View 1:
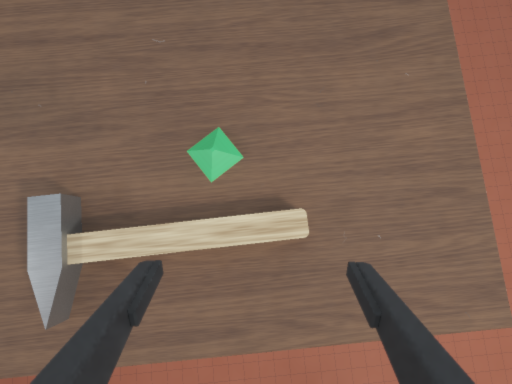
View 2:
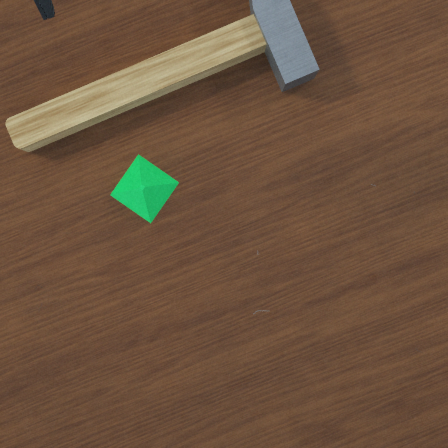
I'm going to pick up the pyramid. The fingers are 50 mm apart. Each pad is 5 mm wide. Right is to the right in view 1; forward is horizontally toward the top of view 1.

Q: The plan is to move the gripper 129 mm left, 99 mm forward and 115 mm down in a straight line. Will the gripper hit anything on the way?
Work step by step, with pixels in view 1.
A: Path of the gripper's tip: [254, 266] to [78, 106]
Height above the table: 136 mm to 21 mm
Nothing is in the way.
Answer: No.
